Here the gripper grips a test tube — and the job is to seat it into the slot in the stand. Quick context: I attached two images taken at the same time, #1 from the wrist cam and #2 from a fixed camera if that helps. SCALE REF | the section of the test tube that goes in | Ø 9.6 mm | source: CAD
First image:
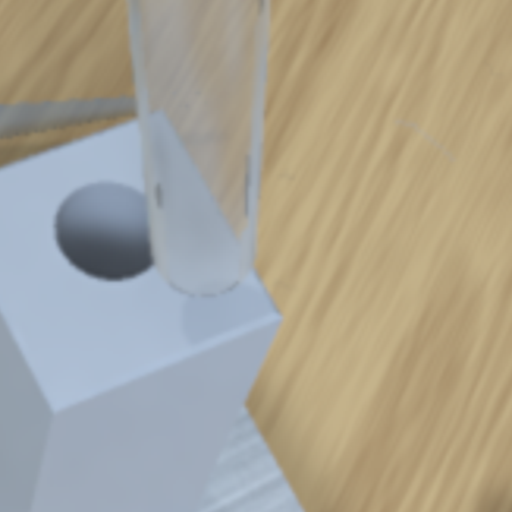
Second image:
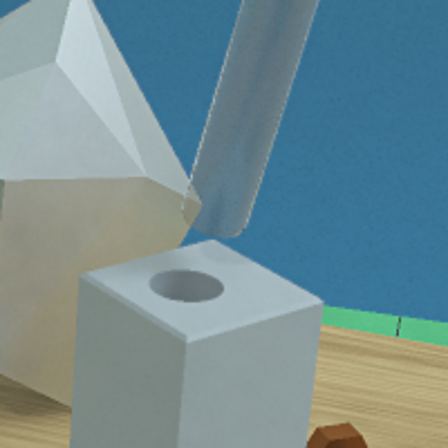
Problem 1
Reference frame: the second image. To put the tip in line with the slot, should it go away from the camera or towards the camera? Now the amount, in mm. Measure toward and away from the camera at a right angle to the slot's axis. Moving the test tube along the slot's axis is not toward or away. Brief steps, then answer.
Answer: The second image: tip at [212, 220], slot at [186, 285]
The first image: tip at [203, 249], slot at [110, 230]
Let g be the gap along the axis, d the offset away from the second image's camera, and s the offset to the right in the second image
s ≈ 2.9 mm
In the second image it looks 9.5 mm out along the axis: 0.91 g + 0.42 d = 9.5
In the first image it looks 8.6 mm across the axis (right is positive): 1.0 d - 0.04 s = 8.6
Solving: g = 6.4 mm, d = 8.7 mm
Answer: towards, 8.7 mm
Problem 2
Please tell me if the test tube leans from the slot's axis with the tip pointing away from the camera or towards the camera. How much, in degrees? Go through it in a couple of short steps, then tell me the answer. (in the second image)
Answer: If it were straight, the test tube would be seen about 67° from end-on
It's seen about 60° from end-on
Its top leans 67 - 60 = 7° towards the camera, so its tip points away from the camera
Answer: away, 7 degrees
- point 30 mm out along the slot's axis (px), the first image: [157, 42]
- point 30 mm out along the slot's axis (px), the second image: [203, 80]
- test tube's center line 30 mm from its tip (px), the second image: [270, 33]
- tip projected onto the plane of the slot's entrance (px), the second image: [209, 261]
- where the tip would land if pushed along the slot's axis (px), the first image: [192, 283]
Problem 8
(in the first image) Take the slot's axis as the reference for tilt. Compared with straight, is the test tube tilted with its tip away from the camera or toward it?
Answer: It's tilted with its tip away from the camera.
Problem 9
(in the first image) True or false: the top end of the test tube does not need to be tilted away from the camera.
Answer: False
